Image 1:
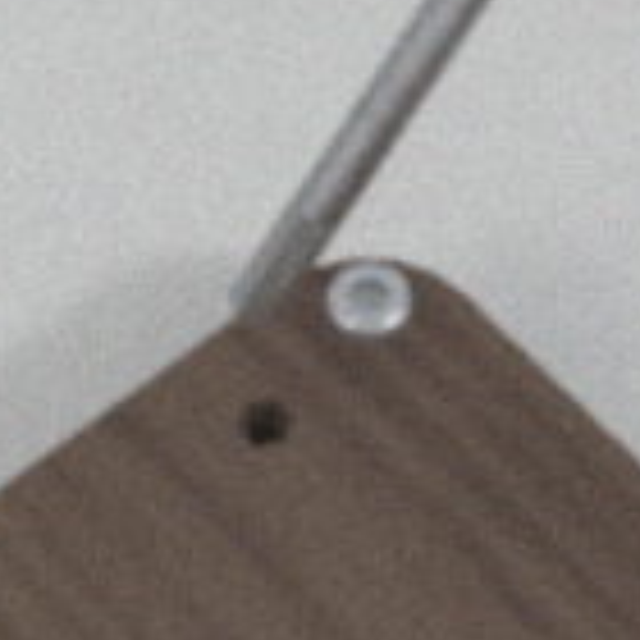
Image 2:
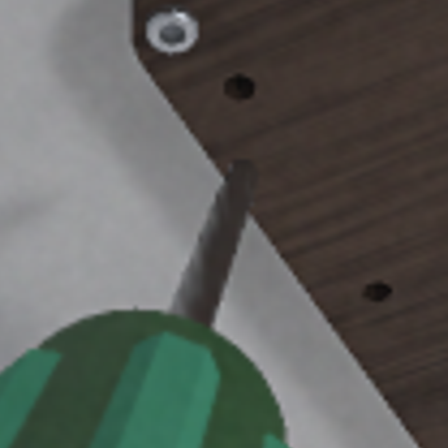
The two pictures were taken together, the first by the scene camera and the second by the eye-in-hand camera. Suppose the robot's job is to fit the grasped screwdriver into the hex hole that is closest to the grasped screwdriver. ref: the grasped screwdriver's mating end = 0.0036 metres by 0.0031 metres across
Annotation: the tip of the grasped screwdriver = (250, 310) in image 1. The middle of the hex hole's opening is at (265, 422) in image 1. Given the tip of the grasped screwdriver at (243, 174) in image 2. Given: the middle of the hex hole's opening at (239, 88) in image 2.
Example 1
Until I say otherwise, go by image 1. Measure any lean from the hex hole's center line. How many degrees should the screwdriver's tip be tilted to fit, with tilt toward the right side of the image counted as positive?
31.1°

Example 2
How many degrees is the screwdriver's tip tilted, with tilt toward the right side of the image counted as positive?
-31.1°

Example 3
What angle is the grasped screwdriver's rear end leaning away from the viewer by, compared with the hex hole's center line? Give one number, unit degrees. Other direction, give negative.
10.4

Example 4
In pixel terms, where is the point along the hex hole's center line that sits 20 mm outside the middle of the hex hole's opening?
(243, 253)

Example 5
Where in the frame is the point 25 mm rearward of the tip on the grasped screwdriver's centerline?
(432, 39)

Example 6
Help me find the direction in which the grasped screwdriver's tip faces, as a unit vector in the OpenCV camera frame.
[-0.48, 0.64, 0.60]

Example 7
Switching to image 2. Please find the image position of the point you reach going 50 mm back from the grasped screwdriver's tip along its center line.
(196, 302)

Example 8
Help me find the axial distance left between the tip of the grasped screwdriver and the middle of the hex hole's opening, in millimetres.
13.4 mm

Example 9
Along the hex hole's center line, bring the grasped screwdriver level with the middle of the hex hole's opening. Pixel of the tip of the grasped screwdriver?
(238, 87)

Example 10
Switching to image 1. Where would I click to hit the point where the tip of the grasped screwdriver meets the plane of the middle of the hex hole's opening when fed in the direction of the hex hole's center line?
(265, 422)
